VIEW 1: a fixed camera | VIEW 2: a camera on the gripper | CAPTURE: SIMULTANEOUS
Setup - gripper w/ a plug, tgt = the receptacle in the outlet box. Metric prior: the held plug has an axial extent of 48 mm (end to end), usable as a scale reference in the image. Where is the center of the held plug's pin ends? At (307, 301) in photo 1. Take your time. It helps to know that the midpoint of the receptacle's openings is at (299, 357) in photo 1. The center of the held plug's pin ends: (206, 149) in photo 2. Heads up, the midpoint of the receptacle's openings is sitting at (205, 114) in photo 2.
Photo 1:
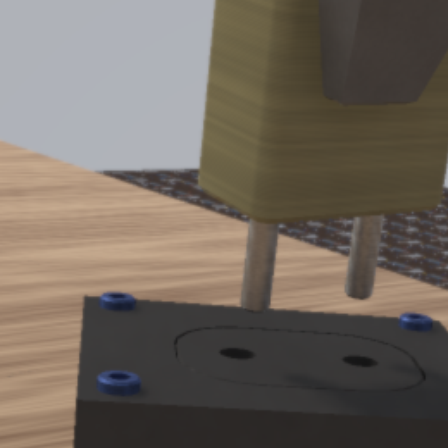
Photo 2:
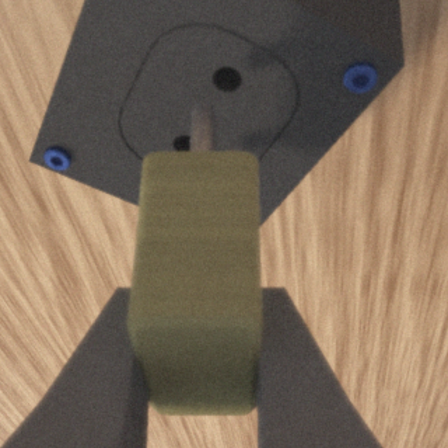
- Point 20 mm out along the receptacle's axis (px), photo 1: (313, 229)
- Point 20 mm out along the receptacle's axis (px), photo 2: (192, 188)
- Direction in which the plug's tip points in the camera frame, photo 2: [0.01, -0.86, 0.51]
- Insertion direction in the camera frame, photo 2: [0.10, -0.83, 0.55]
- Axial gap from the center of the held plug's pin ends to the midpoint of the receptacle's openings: 9.2 mm
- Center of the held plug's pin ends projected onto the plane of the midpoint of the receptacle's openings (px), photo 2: (212, 117)
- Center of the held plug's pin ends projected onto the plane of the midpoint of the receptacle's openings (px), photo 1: (301, 360)

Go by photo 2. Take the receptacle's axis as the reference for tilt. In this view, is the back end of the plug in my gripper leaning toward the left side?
No

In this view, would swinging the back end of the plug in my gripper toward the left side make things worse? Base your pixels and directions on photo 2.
No

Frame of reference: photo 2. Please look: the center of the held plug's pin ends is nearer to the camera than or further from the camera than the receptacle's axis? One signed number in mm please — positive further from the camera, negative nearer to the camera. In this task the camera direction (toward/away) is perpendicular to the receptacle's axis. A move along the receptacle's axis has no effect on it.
0.3

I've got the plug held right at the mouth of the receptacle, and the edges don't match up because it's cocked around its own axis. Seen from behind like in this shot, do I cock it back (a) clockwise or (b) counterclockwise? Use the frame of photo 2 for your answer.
a

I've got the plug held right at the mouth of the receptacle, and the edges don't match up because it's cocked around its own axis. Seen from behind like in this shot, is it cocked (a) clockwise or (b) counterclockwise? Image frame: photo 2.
b

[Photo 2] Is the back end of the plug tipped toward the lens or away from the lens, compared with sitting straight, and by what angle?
Away from the lens, 2°

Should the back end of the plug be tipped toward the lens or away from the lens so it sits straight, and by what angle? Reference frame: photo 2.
Toward the lens, 2°

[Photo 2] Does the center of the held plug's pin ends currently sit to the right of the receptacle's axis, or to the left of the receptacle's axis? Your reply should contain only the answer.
Right

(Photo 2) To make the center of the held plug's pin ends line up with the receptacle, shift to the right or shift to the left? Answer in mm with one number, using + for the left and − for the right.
1.4

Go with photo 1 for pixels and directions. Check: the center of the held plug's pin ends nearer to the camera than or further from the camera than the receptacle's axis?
Nearer

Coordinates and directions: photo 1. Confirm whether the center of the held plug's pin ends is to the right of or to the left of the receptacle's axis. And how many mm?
Right, 0.3 mm
